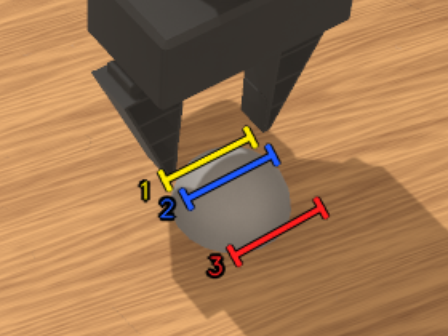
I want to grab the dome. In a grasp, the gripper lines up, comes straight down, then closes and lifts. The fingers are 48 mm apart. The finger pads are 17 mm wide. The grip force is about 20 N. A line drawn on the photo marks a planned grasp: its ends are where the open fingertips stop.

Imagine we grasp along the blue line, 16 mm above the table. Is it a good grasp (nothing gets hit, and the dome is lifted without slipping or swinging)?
No
